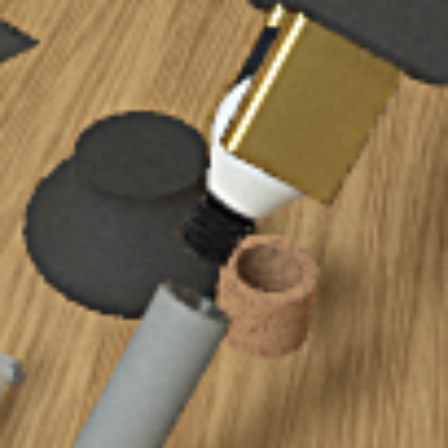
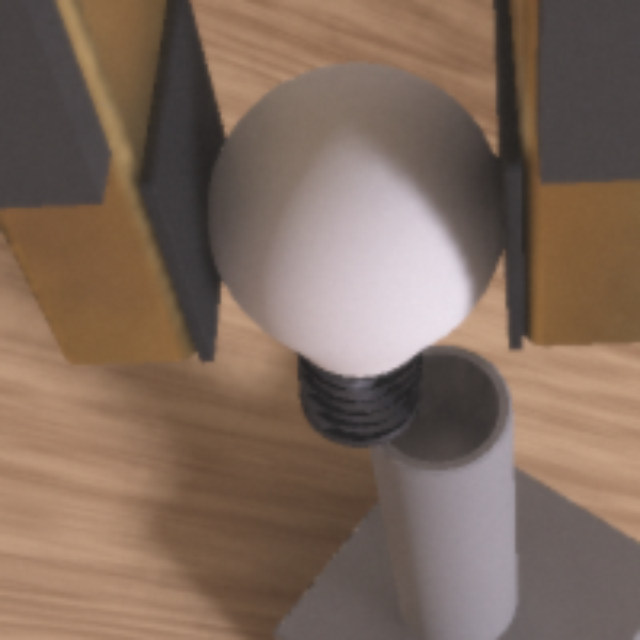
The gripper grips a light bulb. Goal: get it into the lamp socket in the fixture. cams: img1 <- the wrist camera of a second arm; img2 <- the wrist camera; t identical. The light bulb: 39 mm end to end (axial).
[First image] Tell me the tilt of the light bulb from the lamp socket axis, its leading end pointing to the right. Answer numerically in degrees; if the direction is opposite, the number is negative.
-5.2
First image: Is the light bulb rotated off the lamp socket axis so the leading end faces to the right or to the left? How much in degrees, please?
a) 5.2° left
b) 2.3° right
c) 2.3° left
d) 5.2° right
a
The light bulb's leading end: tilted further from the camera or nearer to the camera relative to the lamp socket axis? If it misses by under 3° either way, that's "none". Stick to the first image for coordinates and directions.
further
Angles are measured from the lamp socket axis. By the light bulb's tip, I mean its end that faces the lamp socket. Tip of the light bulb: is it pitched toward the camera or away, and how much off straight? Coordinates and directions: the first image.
Away, 4.2°
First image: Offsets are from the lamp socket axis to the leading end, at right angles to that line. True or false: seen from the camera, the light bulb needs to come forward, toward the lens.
True
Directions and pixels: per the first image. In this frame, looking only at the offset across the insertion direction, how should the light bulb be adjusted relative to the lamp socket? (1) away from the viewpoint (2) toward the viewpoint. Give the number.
2
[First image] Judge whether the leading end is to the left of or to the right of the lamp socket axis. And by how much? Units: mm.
left, 4.1 mm
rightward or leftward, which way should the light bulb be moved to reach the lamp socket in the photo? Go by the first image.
rightward
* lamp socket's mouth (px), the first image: [197, 302]
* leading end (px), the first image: [200, 252]
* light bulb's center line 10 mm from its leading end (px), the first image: [228, 209]
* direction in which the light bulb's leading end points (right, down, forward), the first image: [-0.54, 0.82, 0.19]
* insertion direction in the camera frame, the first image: [-0.47, 0.87, 0.11]
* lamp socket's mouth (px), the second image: [438, 406]
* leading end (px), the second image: [360, 398]
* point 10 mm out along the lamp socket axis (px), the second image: [432, 354]
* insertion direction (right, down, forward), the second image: [0.07, 0.62, 0.78]
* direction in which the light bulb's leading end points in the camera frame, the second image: [-0.02, 0.68, 0.73]
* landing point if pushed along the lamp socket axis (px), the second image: [367, 435]
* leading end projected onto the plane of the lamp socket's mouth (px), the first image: [182, 285]
